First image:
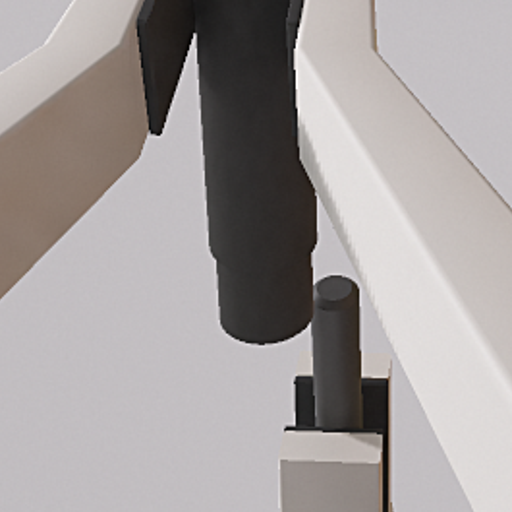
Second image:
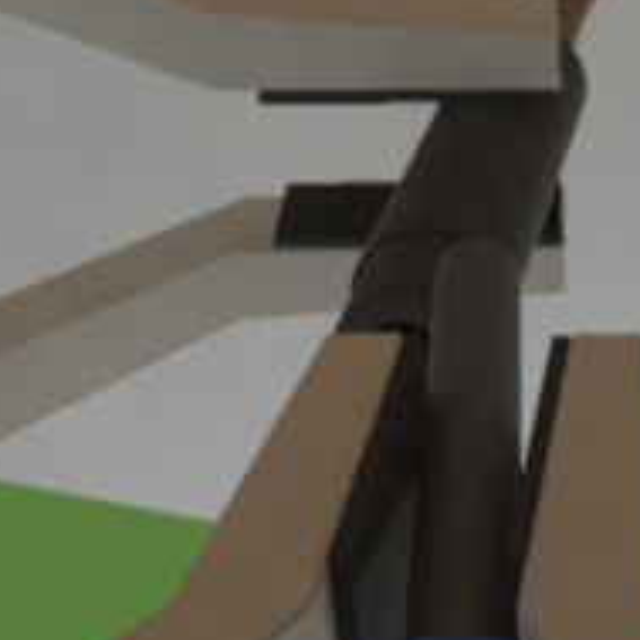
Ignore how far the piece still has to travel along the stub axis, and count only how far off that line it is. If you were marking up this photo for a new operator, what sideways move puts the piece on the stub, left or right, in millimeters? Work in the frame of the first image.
Right, 7.0 mm
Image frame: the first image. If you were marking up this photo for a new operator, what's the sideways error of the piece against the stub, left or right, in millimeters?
Left, 7.0 mm
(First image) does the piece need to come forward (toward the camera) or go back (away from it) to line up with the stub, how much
back, 4.0 mm
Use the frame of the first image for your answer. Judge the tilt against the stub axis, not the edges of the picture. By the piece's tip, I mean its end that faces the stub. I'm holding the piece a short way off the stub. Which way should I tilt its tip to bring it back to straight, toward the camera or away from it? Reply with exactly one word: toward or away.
away
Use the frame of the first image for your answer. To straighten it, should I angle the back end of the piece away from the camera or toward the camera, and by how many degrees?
Toward the camera, 8 degrees
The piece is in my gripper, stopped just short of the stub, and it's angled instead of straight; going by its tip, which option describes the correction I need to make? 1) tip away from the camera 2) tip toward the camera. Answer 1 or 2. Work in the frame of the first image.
1
